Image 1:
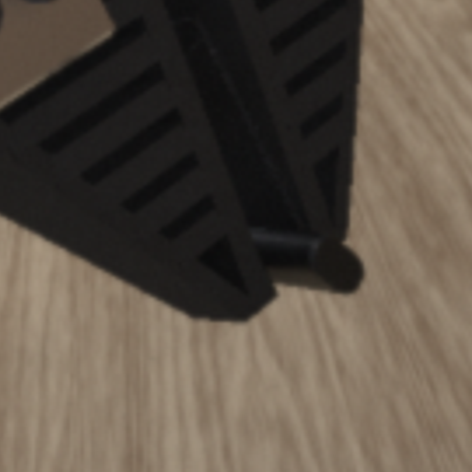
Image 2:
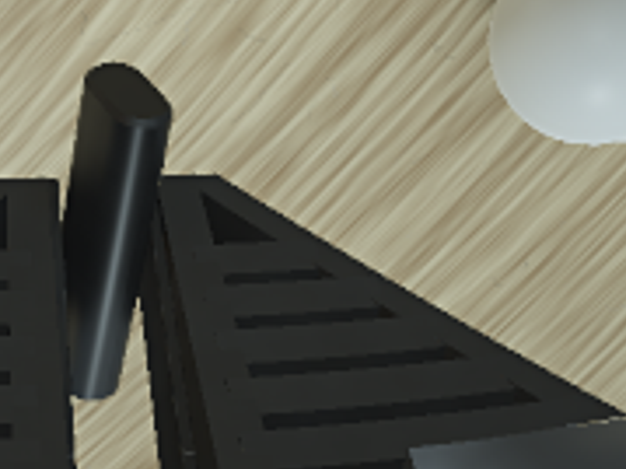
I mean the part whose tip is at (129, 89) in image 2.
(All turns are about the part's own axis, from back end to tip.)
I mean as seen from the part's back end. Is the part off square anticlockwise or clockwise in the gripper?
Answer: clockwise
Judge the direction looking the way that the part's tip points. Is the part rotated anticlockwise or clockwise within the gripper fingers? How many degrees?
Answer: clockwise, 25 deg
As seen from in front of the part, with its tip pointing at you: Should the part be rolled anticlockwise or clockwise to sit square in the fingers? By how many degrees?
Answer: clockwise, 25 deg
